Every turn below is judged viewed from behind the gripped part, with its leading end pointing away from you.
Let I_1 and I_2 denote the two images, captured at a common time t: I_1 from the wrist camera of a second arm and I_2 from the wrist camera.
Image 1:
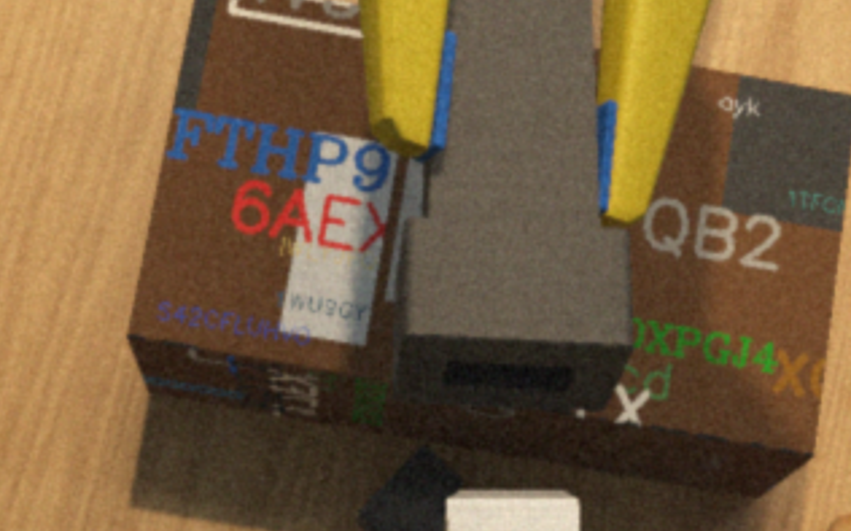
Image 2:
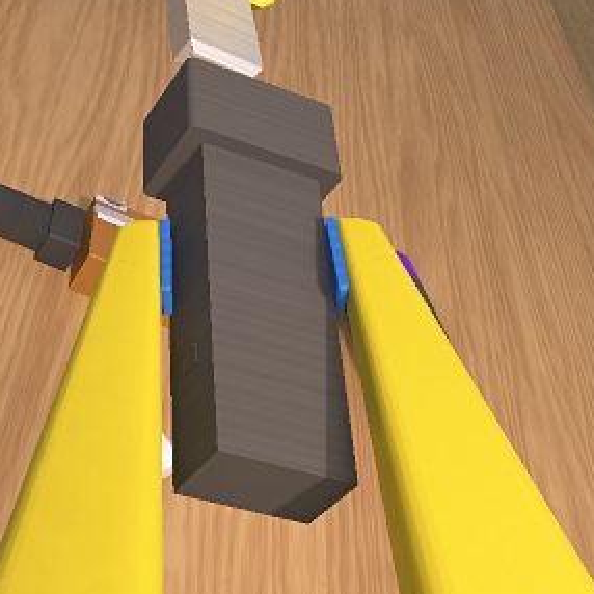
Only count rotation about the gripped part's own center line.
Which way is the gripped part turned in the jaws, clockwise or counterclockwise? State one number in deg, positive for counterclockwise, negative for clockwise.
-27
